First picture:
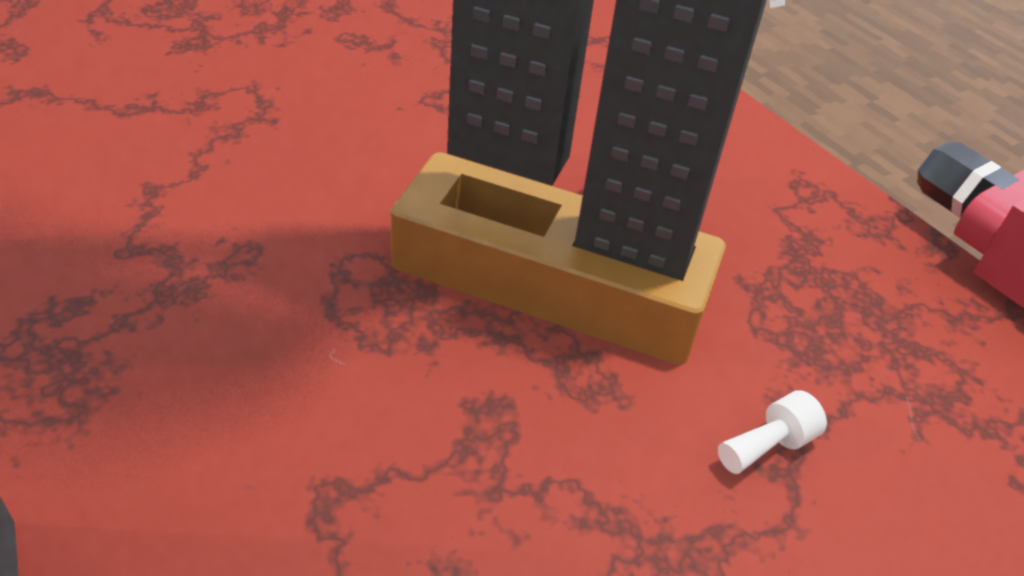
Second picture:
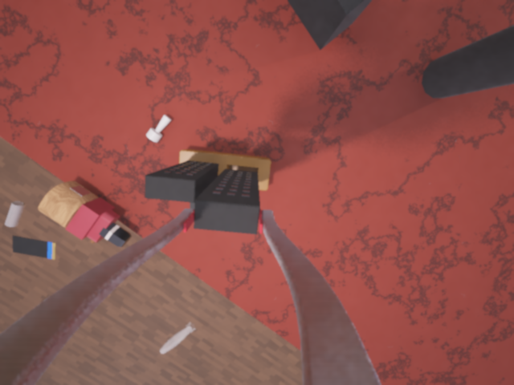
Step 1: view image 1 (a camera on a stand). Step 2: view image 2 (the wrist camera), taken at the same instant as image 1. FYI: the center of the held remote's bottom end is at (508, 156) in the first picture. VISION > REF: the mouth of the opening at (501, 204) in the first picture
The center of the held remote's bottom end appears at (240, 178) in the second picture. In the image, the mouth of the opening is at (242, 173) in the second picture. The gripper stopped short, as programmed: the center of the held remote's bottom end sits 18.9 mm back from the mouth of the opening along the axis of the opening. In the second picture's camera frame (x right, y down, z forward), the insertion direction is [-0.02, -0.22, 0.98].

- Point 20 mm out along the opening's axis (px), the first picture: (505, 157)
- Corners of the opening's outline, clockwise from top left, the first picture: (461, 173), (562, 204), (544, 237), (439, 203)
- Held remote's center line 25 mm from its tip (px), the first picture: (514, 91)
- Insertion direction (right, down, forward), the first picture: [-0.08, 0.71, 0.70]
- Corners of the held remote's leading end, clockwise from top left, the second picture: (225, 169), (257, 172), (255, 186), (224, 183)
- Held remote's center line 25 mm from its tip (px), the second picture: (239, 182)
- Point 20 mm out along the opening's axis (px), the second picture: (241, 176)
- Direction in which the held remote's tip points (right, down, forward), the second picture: [-0.02, -0.22, 0.98]
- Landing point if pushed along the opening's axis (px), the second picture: (241, 175)
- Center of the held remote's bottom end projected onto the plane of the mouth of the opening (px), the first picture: (504, 201)

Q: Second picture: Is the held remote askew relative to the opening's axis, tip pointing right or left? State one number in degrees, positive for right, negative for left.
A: 0.1

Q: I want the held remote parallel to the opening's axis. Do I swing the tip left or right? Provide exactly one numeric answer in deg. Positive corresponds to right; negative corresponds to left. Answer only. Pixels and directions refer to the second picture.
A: -0.1

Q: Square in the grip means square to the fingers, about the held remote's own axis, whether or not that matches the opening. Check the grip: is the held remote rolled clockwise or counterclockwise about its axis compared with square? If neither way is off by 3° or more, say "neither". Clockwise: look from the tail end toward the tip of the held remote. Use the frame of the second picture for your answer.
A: Clockwise

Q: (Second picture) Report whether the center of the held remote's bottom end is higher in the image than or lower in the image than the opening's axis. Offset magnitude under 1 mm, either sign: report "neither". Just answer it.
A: Lower

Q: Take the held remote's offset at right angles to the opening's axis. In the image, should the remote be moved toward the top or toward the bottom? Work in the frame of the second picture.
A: Top
